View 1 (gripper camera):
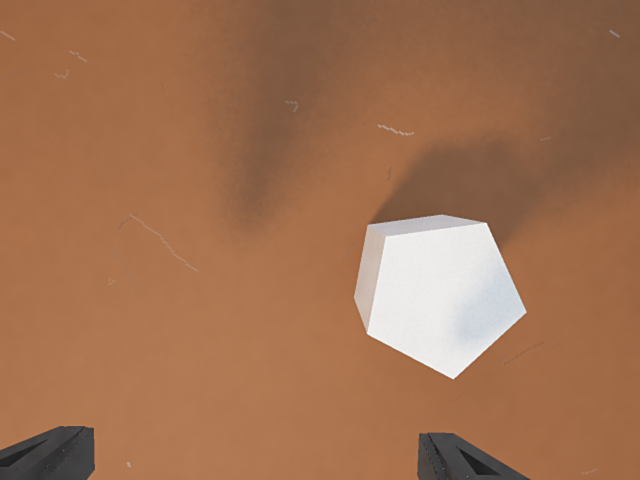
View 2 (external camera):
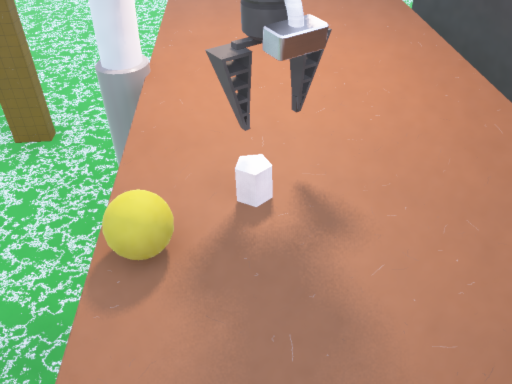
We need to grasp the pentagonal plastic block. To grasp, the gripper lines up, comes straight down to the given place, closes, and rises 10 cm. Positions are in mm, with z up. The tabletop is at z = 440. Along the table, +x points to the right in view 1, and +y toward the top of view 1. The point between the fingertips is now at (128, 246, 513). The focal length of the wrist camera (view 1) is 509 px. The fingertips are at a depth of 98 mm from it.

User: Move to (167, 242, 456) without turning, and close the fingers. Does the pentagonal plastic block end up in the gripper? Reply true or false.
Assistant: false
